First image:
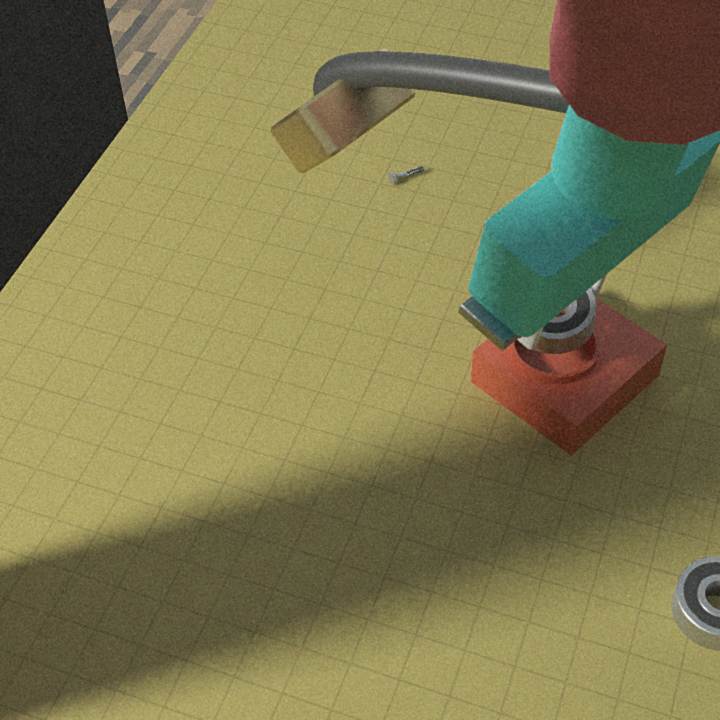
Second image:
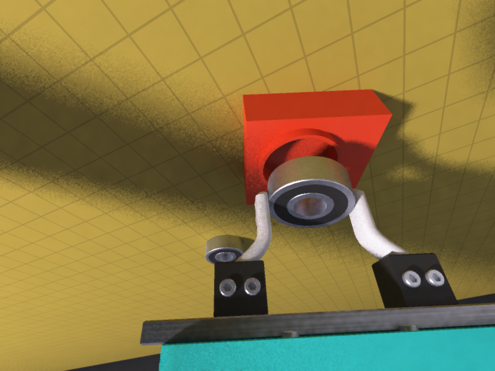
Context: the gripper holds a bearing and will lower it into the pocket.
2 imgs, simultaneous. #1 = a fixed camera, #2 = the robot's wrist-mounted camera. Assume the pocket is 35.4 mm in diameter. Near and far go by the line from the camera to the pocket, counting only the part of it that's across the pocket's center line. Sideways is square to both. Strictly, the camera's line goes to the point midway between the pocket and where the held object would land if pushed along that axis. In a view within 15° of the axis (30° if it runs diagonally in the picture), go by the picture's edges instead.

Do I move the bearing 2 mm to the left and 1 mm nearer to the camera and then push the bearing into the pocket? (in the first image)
No. That move goes the wrong way. Tilt the bearing's rear end 3 deg to the right and 8 deg further from the camera, pivoting on its leading end. Shift the bearing 2 mm to the right and 1 mm nearer to the camera. Then slide it straight in.
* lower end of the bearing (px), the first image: (553,320)
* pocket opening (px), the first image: (554,342)
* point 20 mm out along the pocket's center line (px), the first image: (559,312)
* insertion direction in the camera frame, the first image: [0.02, 0.64, 0.77]
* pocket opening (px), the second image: (300,167)
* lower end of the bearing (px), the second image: (307,184)
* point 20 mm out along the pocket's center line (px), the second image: (310,200)
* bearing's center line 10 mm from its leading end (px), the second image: (309,202)
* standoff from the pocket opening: 13 mm
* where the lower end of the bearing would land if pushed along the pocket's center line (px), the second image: (300,164)
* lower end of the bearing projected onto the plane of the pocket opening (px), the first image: (550,339)

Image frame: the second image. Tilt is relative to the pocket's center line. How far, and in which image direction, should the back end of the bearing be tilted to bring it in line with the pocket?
8° to the right
